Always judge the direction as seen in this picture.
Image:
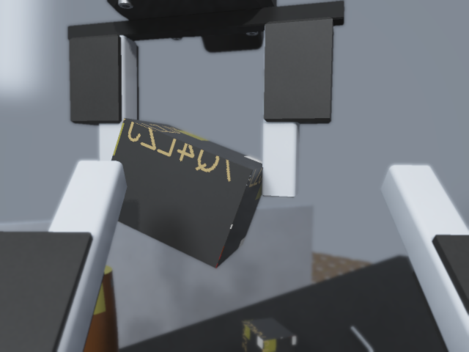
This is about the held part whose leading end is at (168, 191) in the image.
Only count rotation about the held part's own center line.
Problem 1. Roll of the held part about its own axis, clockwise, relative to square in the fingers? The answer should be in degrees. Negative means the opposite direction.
20

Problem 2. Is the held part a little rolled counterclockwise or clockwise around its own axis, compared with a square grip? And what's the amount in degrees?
20° clockwise
